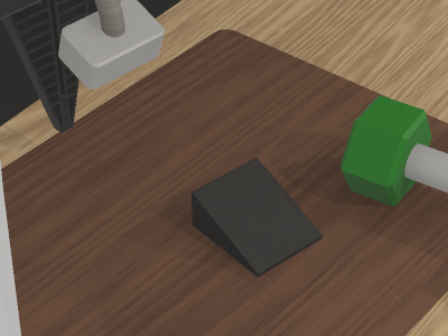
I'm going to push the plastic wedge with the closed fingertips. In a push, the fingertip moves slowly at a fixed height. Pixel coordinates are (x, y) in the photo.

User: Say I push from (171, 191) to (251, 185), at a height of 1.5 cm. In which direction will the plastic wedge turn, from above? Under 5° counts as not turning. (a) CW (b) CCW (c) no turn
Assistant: a
